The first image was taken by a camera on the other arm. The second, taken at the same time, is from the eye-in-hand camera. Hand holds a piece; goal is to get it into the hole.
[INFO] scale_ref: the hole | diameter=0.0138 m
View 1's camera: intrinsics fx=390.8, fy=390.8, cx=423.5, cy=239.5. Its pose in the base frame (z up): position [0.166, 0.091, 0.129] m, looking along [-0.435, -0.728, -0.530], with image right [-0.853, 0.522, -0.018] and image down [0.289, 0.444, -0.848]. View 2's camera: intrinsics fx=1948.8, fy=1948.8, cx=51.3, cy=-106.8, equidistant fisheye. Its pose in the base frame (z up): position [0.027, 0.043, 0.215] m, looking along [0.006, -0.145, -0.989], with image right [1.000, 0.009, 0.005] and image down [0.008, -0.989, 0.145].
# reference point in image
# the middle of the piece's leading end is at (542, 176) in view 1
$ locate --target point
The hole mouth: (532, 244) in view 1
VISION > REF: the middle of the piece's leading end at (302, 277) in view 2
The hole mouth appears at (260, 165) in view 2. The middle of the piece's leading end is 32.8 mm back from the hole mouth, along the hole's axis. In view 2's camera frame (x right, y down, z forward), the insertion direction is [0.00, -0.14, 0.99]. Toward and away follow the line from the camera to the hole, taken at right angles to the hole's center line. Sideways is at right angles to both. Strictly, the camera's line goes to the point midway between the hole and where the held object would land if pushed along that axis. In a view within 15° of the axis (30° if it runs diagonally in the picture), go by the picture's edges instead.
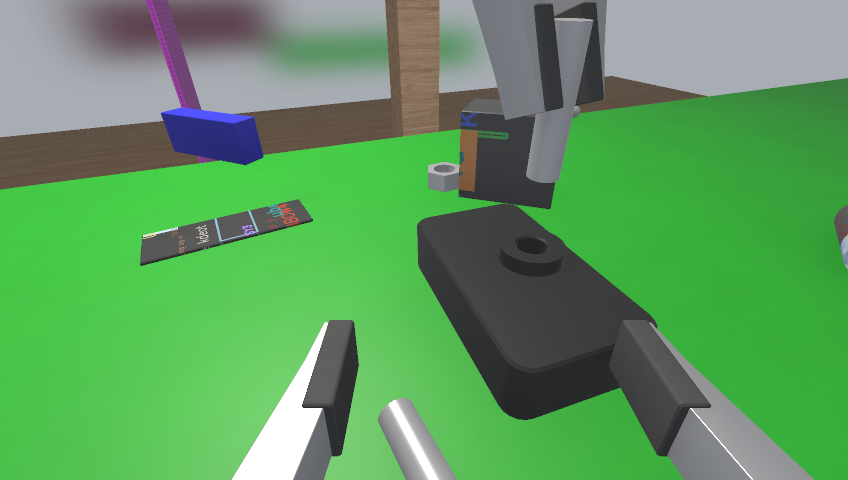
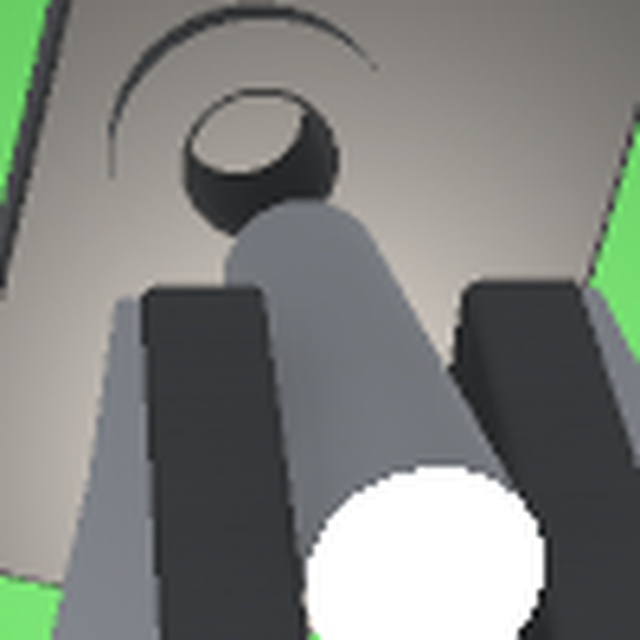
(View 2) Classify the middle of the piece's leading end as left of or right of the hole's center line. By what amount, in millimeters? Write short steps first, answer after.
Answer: Leading end at (302, 277), hole at (260, 165)
Gap along the axis ≈ 32.8 mm
Pushed straight in, it lands at (259, 165)
Its miss has a component of 0.8 px left
Scale that way ≈ 10.26 px/mm
Offset = 0.8 / 10.26 = 0.1 mm
=> Left, 0.1 mm

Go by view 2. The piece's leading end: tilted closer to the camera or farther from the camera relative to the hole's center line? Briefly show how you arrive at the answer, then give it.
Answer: If it were straight, the piece would be seen about 21° from end-on
It's seen about 19° from end-on
Its tail end leans 21 - 19 = 2° closer to the camera, so its leading end points farther from the camera
=> Farther
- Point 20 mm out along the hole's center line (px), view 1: (538, 204)
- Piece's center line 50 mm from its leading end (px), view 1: (568, 38)
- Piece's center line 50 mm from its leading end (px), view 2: (409, 536)
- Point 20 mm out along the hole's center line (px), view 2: (285, 228)
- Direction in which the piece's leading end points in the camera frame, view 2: [0.00, -0.11, 0.99]
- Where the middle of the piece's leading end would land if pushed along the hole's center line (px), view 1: (532, 244)
